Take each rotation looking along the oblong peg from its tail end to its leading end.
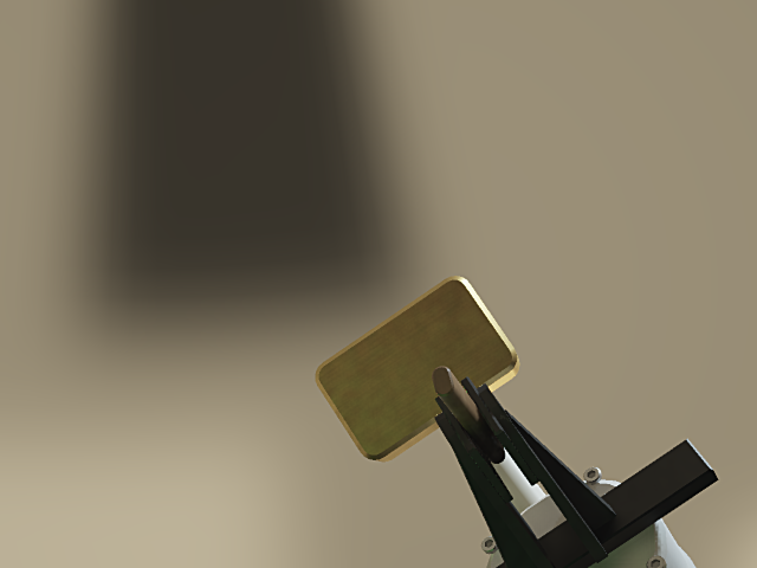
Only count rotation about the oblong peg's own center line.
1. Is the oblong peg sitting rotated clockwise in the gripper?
No
